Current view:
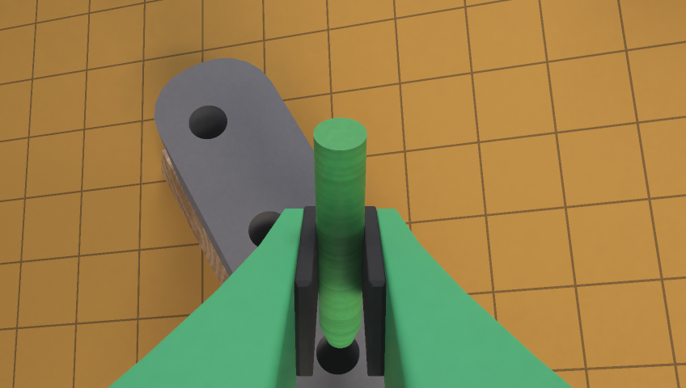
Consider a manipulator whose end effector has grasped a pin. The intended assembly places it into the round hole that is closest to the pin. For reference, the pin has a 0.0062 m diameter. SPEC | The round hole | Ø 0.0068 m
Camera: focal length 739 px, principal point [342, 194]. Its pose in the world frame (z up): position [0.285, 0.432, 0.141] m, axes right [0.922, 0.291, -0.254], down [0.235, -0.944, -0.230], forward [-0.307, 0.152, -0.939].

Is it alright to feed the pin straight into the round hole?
No. Tilt the pin's back end 24.6° toward the bottom of the picture, pivoting on its leading end. Move the pin 1.6 mm toward the bottom of the picture. Then push it straight in.

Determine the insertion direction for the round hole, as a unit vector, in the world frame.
[-0.21, -0.24, -0.95]

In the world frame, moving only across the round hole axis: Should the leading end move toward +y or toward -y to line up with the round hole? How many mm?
-y, 1.5 mm

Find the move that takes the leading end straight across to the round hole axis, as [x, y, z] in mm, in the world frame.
[0.3, -1.5, 0.3]
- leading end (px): [340, 336]
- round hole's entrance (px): [337, 352]
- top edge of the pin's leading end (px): [340, 325]
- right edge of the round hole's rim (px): [359, 352]
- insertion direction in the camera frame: [-0.03, 0.39, 0.92]
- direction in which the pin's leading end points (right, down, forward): [0.00, 0.74, 0.67]
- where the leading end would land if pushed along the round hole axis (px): [339, 342]
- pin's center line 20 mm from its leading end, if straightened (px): [343, 302]
